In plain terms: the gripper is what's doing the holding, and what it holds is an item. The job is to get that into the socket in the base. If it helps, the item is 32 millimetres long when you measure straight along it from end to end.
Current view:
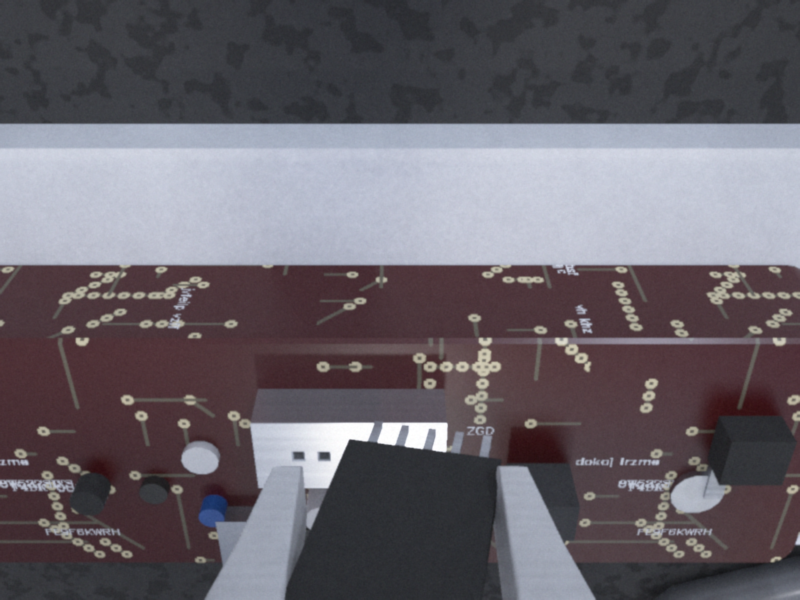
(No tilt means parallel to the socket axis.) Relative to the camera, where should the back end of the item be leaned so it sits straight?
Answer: Away from the camera
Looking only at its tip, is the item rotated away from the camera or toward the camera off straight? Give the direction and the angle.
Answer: Away from the camera, 4°
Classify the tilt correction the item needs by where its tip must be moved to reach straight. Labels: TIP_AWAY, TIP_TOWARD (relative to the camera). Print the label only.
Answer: TIP_TOWARD
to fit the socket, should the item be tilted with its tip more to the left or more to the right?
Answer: left
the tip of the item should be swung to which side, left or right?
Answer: left
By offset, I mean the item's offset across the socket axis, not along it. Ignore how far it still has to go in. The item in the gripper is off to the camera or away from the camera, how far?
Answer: To the camera, 7.5 mm.
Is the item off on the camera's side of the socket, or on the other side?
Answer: the camera's side
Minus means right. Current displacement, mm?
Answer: -10.8 mm
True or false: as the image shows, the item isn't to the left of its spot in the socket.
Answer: True
